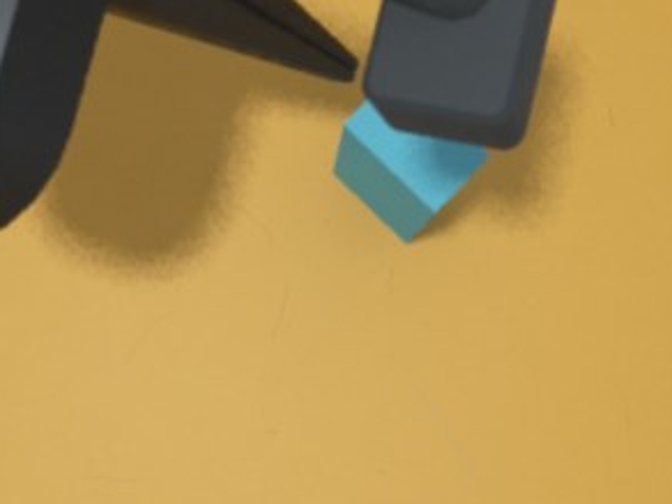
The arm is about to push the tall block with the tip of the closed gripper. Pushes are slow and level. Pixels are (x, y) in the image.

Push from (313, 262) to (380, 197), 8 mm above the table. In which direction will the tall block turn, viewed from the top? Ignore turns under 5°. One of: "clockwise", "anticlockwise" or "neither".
neither
